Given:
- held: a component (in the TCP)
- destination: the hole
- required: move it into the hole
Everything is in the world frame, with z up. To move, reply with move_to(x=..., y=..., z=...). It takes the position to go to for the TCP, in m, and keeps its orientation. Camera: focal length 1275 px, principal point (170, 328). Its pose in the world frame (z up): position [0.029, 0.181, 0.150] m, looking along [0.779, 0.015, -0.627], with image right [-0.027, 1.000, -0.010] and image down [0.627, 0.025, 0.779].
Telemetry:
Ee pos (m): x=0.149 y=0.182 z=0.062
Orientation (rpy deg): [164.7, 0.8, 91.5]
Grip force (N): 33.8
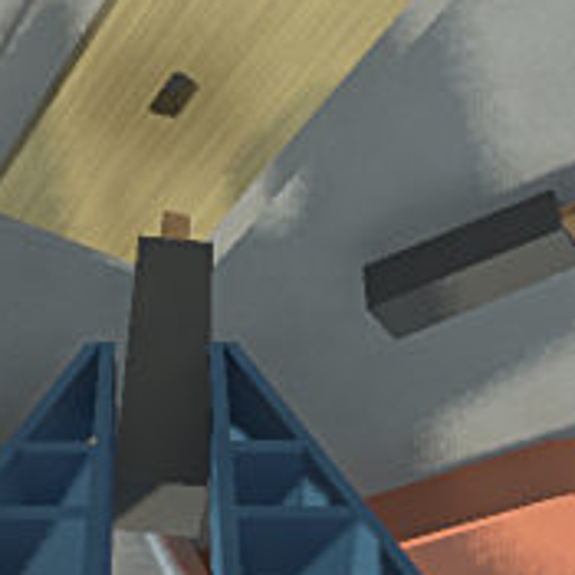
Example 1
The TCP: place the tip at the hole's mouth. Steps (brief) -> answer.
Now at x=0.149 y=0.182 z=0.062
Move by x=0.002 y=0.000 z=-0.028
x: 0.149 + 0.002 = 0.151
y: 0.182 + 0.000 = 0.182
z: 0.062 - 0.028 = 0.034
Answer: move_to(x=0.151, y=0.182, z=0.034)

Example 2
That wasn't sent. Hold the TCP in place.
move_to(x=0.149, y=0.182, z=0.062)
